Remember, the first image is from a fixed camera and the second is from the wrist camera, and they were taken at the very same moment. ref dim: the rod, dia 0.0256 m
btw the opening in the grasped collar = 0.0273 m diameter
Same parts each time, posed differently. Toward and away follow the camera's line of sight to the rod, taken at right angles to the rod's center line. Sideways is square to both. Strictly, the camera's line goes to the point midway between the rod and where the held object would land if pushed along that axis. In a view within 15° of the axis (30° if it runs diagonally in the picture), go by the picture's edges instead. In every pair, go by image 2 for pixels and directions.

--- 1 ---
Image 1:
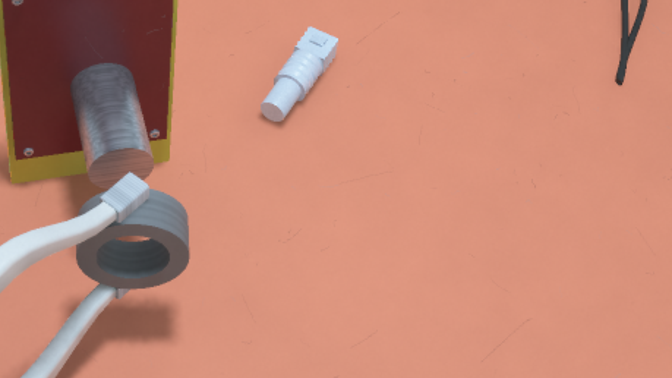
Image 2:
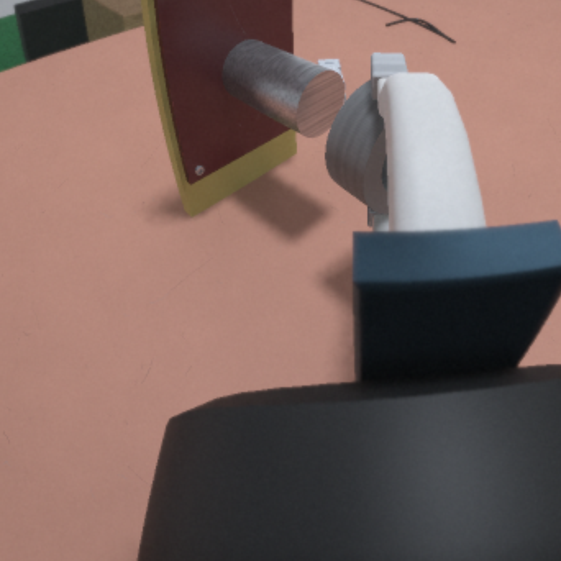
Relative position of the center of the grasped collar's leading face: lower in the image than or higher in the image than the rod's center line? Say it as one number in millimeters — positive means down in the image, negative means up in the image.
1.5
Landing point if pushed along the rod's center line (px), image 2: [322, 109]

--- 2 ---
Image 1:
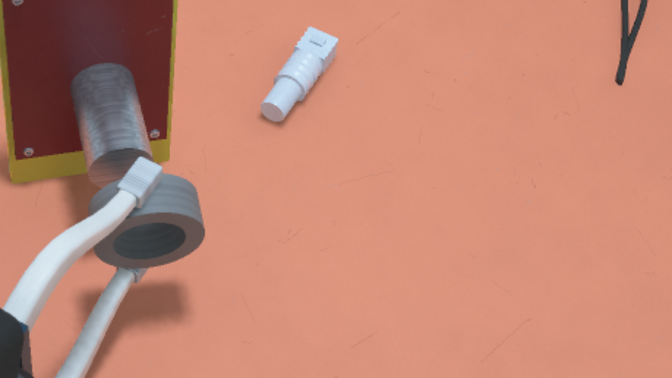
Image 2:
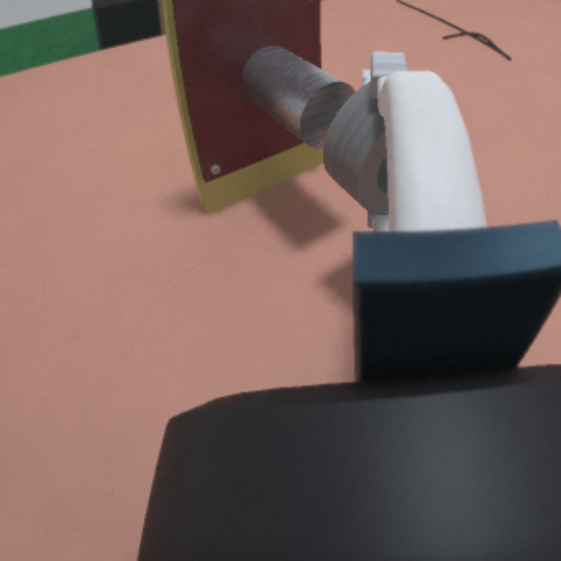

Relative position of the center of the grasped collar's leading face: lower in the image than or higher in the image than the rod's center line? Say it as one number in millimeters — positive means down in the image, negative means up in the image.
-3.6
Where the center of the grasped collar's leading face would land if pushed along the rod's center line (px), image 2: [341, 111]

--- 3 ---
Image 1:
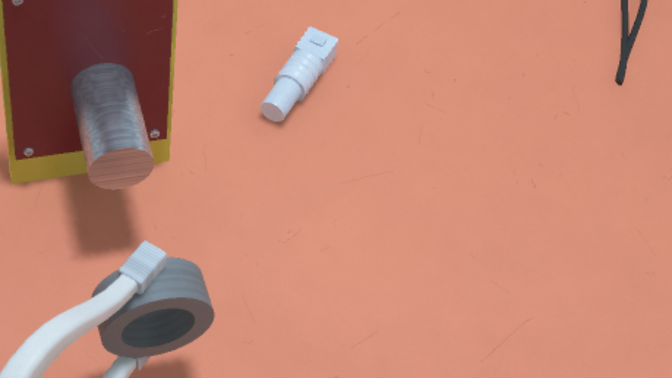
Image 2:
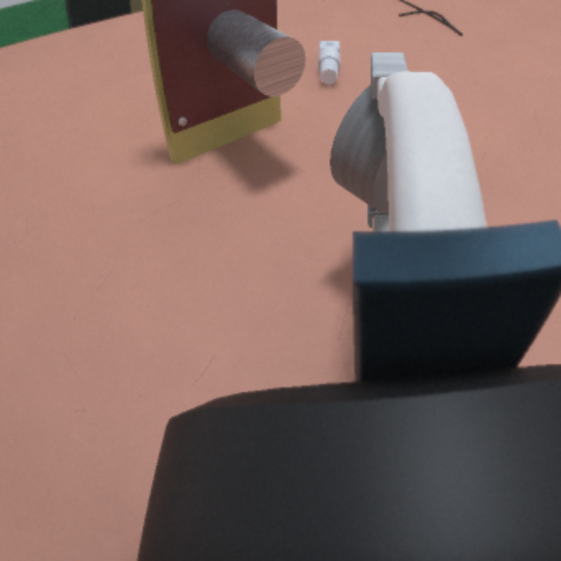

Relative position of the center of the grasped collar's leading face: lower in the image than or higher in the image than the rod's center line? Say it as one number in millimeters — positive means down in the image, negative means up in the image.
2.9
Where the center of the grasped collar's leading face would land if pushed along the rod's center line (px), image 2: [281, 75]
